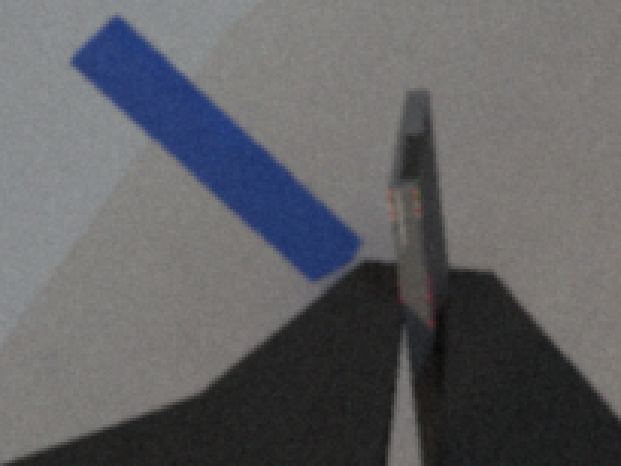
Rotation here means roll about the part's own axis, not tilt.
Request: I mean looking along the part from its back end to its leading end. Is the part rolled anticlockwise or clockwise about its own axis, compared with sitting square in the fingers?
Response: anticlockwise
